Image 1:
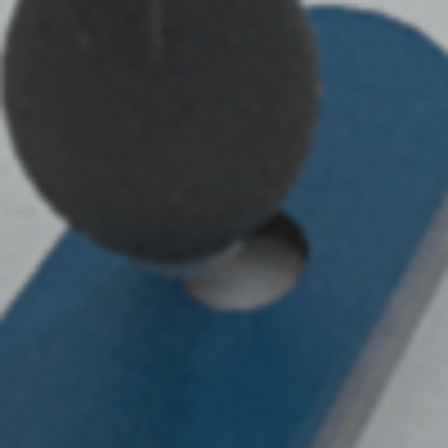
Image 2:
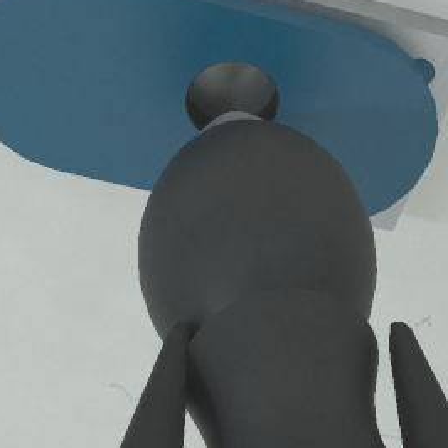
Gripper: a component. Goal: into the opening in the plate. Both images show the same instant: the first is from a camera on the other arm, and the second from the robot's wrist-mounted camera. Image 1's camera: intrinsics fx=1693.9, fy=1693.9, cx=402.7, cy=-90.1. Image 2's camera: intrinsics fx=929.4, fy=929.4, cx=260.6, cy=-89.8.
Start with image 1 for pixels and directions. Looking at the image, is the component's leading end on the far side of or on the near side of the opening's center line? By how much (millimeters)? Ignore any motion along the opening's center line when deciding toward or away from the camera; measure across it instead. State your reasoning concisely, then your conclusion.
Image 1: tip at [188, 238], opening at [241, 254]
Image 2: tip at [234, 140], opening at [232, 101]
Let g be the gap along the axis, d the offset away from image 1's camera, and s the offset to the right in image 1
s ≈ -5.3 mm
In image 1 it looks 2.7 mm out along the axis: 0.64 g + 0.77 d + 0.02 s = 2.7
In image 2 it looks 0.1 mm across the axis (right is positive): -0.96 d - 0.29 s = 0.1
Solving: g = 2.6 mm, d = 1.5 mm
So: Far side, 1.5 mm
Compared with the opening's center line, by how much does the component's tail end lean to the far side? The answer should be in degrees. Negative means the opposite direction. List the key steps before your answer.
Tip at [188, 238]
20 mm back along its center line: [169, 123]
If it were straight, that would be at [165, 110]
The difference has a component of 13.2 px to the near side
At about 7.11 px/mm, that's 13.2 / 7.11 = 1.9 mm
Its tail end leans asin(1.9 / 20) = 5° that way, so its tip points to the far side
So: -5
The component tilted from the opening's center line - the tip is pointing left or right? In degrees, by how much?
Left, 1 degree
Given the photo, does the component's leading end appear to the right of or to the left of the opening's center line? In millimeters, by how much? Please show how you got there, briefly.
Tip at [188, 238], opening at [241, 254]
Gap along the axis ≈ 2.5 mm
Pushed straight in, it lands at [191, 252]
Its miss has a component of 49.1 px left
Scale that way ≈ 9.21 px/mm
Offset = 49.1 / 9.21 = 5.3 mm
So: Left, 5.3 mm
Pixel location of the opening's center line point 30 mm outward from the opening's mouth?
[212, 58]
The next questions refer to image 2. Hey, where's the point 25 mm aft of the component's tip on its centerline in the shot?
[255, 244]
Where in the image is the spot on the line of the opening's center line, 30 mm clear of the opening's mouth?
[237, 230]
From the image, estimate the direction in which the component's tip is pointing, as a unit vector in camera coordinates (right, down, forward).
[-0.14, -0.32, 0.94]
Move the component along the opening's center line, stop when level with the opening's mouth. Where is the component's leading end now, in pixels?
[234, 131]
